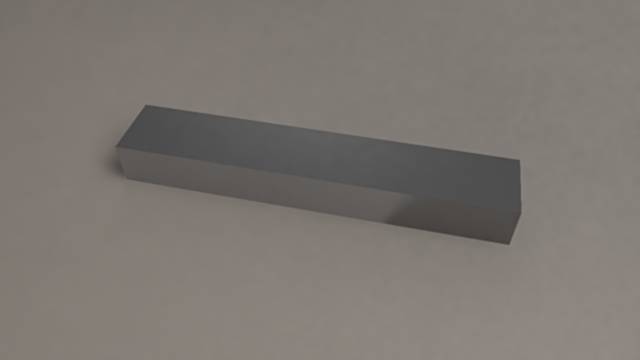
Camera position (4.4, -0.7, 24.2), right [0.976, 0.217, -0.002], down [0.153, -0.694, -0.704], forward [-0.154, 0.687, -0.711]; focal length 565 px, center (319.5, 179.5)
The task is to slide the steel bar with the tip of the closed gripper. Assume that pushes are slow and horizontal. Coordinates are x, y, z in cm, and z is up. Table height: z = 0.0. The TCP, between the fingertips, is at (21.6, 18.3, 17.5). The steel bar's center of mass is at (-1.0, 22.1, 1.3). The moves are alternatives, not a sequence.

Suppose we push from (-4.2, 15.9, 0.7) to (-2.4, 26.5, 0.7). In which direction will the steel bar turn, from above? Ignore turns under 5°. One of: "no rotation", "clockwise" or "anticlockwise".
clockwise

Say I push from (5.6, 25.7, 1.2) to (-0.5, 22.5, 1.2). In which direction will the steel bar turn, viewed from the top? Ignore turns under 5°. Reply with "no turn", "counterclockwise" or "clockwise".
clockwise

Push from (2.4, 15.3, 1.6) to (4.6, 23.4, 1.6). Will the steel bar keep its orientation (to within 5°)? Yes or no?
No

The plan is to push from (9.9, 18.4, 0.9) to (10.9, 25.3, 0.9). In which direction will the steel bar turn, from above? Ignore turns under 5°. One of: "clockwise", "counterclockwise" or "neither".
counterclockwise

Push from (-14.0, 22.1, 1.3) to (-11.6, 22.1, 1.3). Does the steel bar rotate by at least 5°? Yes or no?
No

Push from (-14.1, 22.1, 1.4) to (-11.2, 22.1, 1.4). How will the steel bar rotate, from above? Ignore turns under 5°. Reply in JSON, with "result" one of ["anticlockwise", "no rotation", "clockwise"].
{"result": "no rotation"}

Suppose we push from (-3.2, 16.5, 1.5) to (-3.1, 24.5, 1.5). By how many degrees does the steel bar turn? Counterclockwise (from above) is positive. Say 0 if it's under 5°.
-27

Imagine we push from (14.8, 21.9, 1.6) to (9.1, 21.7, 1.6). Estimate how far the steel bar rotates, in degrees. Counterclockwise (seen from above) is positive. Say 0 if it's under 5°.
0
